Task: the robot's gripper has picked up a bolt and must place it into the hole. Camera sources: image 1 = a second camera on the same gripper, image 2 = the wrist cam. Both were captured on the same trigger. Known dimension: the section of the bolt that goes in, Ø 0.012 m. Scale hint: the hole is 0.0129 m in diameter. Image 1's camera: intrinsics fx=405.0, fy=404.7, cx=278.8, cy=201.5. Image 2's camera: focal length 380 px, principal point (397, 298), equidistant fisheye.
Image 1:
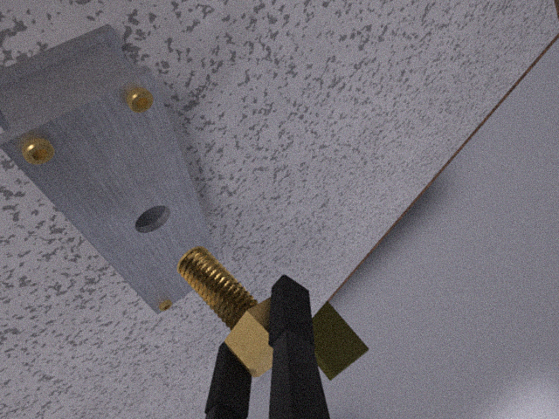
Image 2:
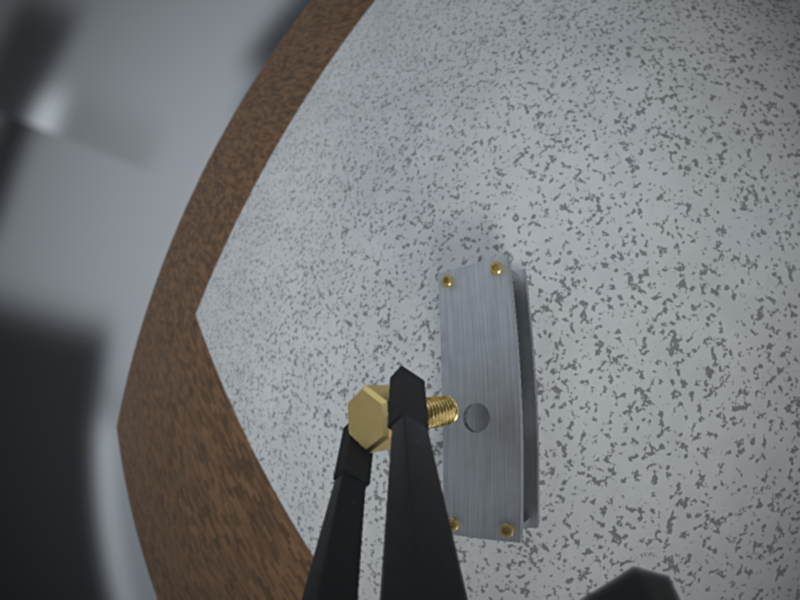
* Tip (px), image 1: (191, 259)
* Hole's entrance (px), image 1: (153, 219)
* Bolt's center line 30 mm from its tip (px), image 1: (251, 322)
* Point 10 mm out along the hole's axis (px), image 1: (167, 240)
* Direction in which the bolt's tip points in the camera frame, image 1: [-0.69, -0.56, 0.46]
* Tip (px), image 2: (446, 410)
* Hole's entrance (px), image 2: (476, 417)
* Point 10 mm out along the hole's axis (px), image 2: (464, 418)
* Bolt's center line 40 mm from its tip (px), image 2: (368, 419)
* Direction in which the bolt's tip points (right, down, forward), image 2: [0.70, 0.14, 0.70]
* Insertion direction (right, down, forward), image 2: [0.63, 0.24, 0.74]
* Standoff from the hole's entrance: 19.0 mm
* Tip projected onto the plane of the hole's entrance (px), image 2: (470, 410)
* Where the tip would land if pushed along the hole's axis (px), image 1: (163, 219)
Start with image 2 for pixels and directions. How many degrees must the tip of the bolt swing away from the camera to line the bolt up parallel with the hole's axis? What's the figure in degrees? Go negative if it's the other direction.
6
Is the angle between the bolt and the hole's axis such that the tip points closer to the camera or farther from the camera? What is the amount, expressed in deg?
Closer, 6 deg
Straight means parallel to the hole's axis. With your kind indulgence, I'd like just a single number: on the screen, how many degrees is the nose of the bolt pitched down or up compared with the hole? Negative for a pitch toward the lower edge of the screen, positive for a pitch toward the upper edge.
+4°
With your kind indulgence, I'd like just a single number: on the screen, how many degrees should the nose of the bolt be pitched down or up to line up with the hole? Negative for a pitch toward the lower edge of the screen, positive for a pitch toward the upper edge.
-4°
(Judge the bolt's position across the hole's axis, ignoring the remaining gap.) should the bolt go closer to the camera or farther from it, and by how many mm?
closer to the camera, 2.8 mm
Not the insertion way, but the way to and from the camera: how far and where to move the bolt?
2.8 mm closer to the camera
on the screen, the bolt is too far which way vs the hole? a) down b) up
b
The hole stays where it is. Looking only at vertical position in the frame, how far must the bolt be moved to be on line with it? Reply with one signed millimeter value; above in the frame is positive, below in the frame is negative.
-3.4 mm
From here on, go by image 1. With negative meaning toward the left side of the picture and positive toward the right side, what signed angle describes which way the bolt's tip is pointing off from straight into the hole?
-6°
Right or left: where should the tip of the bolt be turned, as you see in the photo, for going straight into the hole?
right
